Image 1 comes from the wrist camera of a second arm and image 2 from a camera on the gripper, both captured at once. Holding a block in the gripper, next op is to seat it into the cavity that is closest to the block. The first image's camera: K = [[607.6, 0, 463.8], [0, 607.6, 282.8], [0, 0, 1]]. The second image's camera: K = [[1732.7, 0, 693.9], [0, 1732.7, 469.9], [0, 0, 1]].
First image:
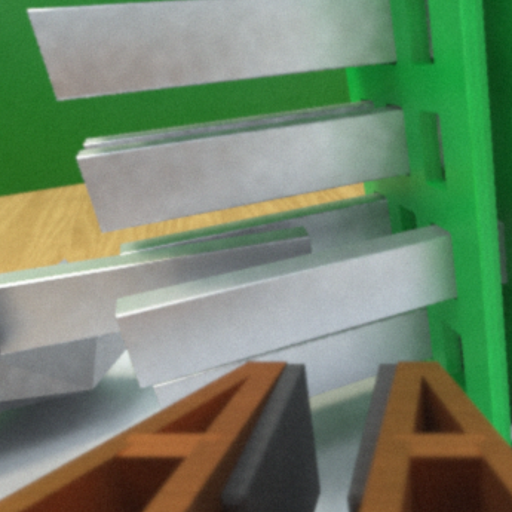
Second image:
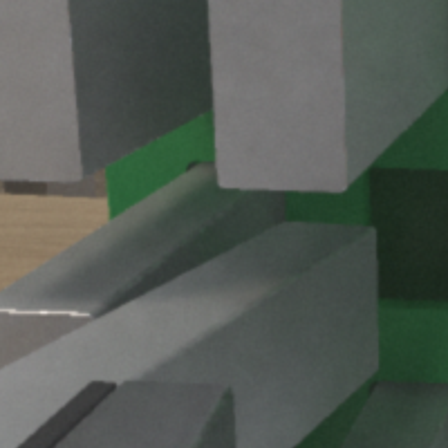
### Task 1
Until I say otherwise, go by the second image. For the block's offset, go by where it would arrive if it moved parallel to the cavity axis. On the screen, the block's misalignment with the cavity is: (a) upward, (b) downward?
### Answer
(b) downward
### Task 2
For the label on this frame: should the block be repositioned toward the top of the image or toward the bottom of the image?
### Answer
Top
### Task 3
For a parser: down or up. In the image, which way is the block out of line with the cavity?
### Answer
down
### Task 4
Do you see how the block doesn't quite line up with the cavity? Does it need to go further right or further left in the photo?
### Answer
It needs to go further right.
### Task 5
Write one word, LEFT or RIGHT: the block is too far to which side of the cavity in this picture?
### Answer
LEFT
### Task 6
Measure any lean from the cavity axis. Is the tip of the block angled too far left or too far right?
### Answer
Too far right
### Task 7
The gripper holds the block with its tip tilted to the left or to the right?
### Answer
The tip is tilted to the right.
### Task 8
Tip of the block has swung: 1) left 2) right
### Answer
2
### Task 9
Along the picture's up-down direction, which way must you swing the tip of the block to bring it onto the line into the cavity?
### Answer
Upward
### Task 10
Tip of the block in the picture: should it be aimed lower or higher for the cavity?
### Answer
higher
